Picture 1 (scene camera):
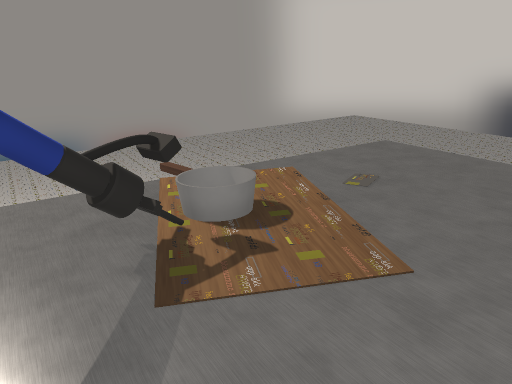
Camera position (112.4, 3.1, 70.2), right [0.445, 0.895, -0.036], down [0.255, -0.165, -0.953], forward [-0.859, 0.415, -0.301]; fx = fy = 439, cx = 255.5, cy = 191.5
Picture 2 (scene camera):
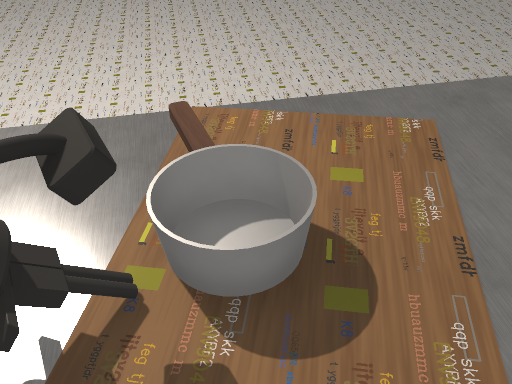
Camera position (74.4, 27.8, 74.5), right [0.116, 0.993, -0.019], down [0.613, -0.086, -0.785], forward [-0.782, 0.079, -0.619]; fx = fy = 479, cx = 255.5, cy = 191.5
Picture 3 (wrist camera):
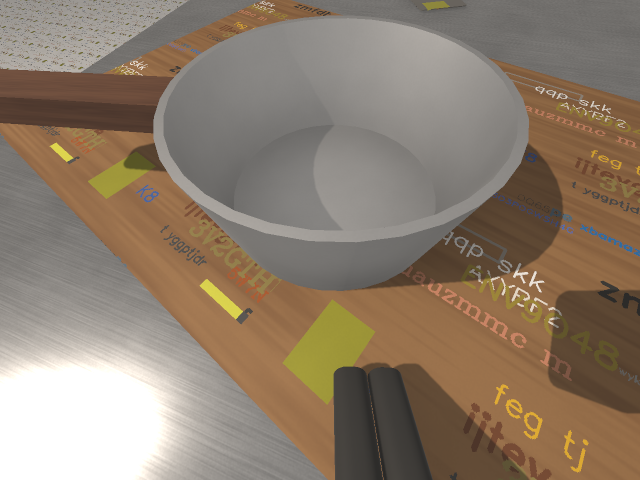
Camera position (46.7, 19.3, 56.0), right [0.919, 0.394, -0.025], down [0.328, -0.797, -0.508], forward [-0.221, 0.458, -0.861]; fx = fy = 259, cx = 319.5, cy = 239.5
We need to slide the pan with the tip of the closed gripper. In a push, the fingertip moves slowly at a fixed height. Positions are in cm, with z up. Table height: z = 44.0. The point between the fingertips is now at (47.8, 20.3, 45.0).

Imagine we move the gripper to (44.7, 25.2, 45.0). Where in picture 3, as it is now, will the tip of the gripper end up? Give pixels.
(337, 244)

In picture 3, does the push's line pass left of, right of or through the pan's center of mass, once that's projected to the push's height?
Through it

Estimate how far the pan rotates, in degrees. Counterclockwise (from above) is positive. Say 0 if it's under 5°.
0

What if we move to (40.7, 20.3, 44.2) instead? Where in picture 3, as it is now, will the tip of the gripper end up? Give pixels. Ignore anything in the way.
(215, 307)

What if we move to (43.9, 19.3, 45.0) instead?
(263, 359)

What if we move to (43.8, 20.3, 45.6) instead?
(271, 329)

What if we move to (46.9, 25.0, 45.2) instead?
(379, 261)

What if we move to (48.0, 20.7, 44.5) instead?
(371, 370)

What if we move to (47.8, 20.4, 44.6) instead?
(365, 376)
